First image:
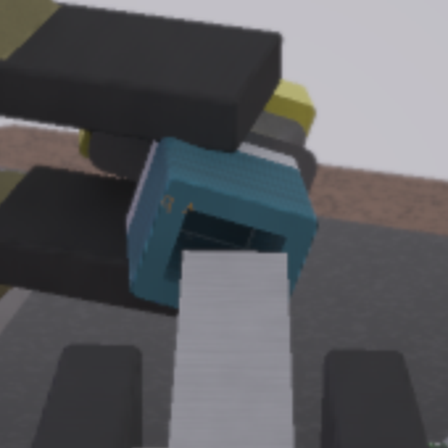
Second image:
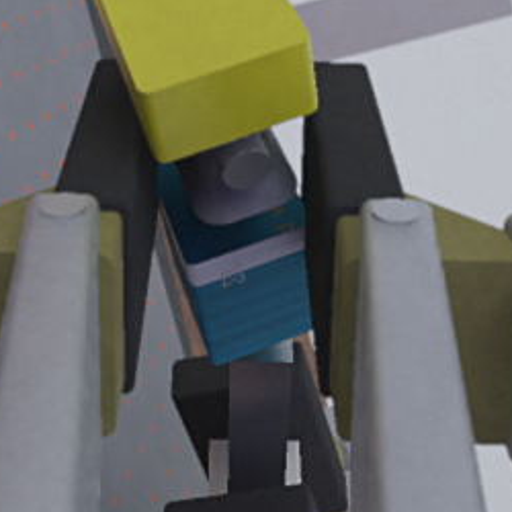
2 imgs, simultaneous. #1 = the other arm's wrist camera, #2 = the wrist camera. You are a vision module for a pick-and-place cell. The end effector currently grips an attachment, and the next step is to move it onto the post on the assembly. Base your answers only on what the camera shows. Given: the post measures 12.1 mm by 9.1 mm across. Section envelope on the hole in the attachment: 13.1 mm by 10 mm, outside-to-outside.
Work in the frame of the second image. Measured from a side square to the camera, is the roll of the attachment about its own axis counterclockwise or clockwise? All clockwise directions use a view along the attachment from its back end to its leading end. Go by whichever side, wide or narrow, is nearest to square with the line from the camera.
Counterclockwise
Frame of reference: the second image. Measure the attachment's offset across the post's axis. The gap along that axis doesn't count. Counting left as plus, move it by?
-2.2 mm
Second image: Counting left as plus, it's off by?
2.2 mm
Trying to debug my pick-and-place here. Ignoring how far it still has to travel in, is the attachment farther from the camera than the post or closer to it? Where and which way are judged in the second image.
Closer
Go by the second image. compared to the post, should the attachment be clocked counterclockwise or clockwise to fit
clockwise
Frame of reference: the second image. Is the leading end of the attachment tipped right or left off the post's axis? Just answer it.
Right
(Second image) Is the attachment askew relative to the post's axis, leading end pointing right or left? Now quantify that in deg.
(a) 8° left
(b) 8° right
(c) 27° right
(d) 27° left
b
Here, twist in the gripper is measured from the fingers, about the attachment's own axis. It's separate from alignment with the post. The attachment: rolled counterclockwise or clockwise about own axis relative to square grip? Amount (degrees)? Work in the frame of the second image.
Counterclockwise, 19°
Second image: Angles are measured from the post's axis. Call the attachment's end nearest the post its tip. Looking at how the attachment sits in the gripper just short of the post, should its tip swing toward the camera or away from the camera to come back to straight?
Its tip should swing 6° toward the camera.
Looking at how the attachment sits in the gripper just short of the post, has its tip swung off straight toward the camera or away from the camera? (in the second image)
Its tip has swung 6° away from the camera.
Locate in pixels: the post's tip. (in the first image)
(234, 284)
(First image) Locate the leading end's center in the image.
(224, 258)
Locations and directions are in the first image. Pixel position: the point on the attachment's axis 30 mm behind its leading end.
(206, 173)
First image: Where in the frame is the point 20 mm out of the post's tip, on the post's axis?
(236, 199)
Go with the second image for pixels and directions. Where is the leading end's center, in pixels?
(246, 291)
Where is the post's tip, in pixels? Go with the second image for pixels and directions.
(260, 327)
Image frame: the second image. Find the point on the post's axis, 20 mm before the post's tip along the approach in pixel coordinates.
(264, 231)
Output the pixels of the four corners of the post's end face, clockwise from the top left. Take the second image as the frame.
(230, 295), (290, 296), (292, 362), (229, 360)
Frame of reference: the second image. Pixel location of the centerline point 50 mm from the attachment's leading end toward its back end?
(192, 31)
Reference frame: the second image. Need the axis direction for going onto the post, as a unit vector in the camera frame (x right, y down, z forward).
[0.00, 0.84, 0.54]
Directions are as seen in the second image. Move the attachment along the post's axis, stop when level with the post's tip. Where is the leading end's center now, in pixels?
(245, 334)
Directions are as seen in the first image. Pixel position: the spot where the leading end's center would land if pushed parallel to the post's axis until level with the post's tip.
(223, 299)
